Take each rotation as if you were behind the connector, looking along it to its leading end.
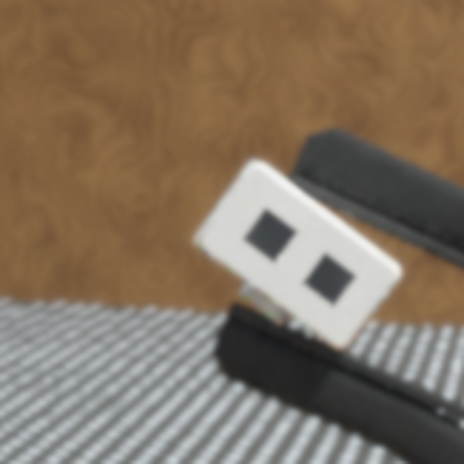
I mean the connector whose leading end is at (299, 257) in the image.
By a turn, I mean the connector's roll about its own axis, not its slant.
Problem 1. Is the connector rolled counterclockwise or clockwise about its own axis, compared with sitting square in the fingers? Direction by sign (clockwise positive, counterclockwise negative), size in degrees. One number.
-12.1
